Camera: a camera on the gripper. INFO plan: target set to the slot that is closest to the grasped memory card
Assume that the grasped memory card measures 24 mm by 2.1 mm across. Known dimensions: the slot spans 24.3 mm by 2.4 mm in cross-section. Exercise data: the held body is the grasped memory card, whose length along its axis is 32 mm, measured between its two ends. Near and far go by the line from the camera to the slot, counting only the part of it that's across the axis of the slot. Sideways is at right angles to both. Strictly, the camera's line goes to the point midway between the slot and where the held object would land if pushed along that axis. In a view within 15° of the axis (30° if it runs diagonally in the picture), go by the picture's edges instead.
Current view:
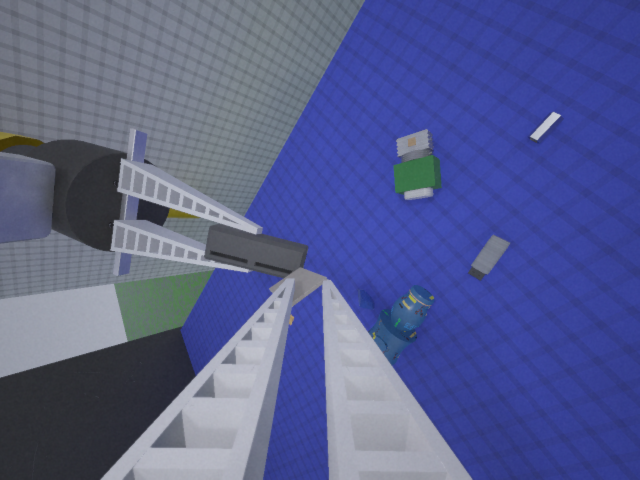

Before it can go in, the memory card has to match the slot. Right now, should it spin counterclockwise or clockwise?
clockwise

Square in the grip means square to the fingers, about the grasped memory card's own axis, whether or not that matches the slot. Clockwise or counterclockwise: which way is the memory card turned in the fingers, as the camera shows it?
counterclockwise

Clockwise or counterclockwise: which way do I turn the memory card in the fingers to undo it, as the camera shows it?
clockwise

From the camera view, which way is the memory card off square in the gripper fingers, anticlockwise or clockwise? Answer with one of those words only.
anticlockwise

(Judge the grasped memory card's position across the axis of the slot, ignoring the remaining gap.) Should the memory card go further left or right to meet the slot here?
left

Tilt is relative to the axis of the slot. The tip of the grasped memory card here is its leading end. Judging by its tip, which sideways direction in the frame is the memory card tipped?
Left

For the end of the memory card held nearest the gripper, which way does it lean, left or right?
right

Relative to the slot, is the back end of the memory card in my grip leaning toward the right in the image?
Yes

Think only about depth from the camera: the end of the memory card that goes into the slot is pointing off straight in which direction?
Away from the camera
